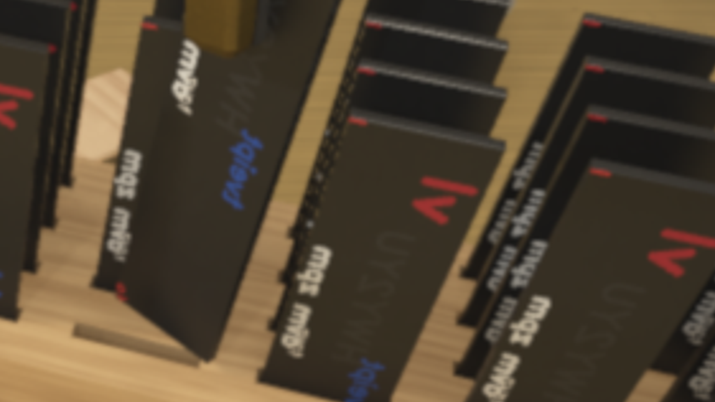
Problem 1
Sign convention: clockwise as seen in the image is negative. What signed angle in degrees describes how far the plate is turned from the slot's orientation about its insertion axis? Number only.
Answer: -28.6

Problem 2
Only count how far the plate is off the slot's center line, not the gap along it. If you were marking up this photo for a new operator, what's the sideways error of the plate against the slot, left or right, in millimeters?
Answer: Right, 3.7 mm

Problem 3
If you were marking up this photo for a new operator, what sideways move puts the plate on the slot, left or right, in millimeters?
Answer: Left, 3.7 mm

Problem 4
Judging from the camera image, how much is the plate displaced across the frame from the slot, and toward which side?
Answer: 3.7 mm toward the right

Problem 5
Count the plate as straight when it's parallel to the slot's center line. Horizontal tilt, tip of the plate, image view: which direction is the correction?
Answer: Right

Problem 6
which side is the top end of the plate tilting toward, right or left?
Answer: right

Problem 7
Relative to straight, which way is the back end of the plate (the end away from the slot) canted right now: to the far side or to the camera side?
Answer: Camera side

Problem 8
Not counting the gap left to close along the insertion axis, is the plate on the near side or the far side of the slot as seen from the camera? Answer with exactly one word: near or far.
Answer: far

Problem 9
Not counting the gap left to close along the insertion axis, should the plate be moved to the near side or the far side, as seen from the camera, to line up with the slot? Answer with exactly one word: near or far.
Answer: near
